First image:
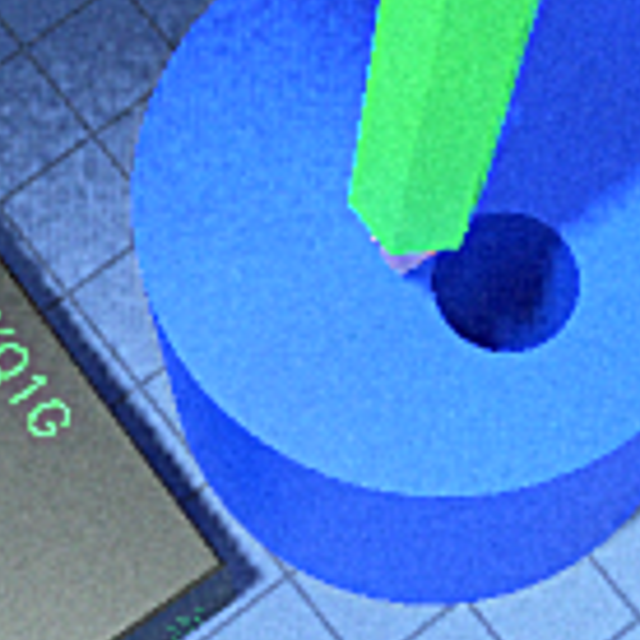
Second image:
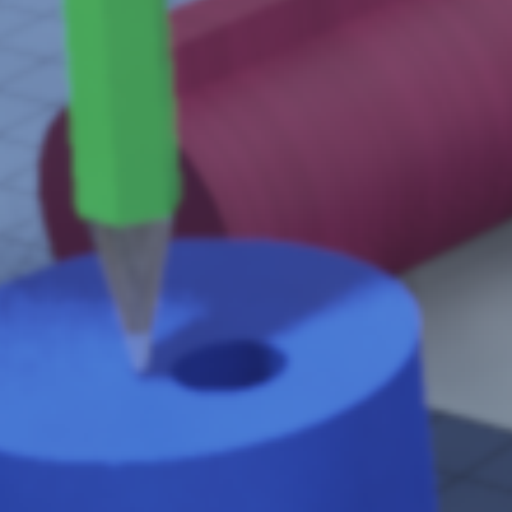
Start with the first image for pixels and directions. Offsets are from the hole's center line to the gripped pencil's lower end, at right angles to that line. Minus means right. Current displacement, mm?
9.1 mm
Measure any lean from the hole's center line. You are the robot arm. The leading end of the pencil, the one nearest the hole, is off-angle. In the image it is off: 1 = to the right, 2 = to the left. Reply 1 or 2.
2
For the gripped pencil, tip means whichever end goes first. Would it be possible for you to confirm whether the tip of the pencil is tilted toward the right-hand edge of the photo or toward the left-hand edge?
It is tilted toward the left-hand edge.
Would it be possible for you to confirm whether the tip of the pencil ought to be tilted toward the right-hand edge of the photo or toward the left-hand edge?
It ought to be tilted toward the right-hand edge.
